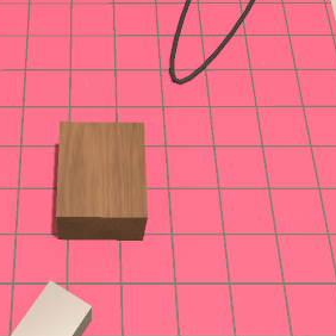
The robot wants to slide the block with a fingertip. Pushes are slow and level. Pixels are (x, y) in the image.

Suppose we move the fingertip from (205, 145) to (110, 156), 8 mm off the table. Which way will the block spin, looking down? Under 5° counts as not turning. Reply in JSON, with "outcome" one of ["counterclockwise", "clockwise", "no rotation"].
{"outcome": "counterclockwise"}
